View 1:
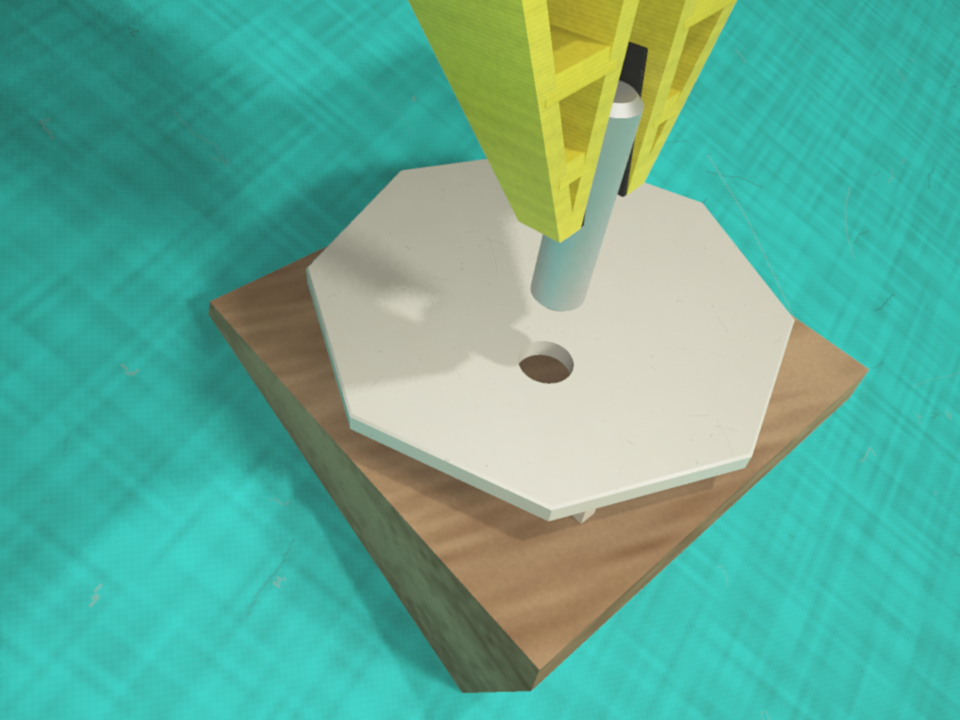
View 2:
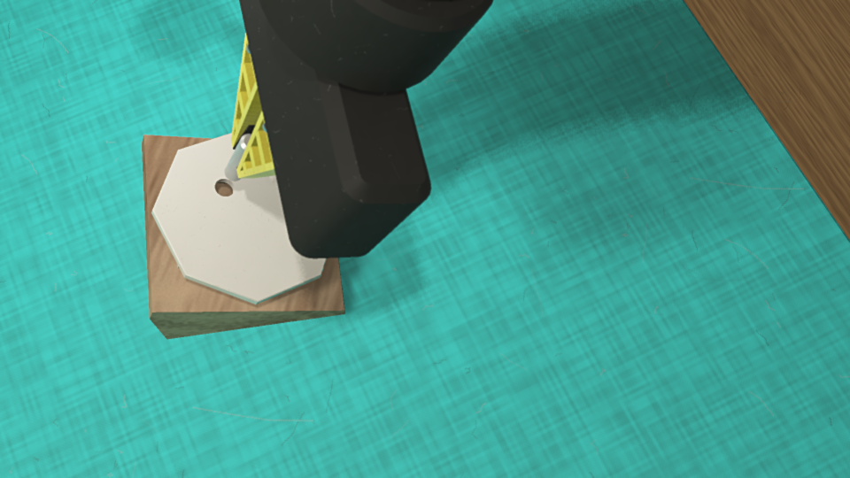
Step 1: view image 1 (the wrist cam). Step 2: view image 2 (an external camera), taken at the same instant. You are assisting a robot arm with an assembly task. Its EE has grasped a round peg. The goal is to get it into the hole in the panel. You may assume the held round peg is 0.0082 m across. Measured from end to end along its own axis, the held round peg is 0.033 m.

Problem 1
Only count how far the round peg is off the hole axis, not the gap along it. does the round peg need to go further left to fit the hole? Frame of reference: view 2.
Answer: yes
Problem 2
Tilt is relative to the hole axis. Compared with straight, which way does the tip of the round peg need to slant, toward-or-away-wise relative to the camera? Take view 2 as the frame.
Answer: Toward the camera
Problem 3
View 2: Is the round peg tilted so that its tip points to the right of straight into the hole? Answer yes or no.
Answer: no
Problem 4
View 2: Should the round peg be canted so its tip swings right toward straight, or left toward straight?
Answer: Right
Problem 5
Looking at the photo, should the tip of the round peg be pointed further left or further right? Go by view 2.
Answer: It should be pointed further right.
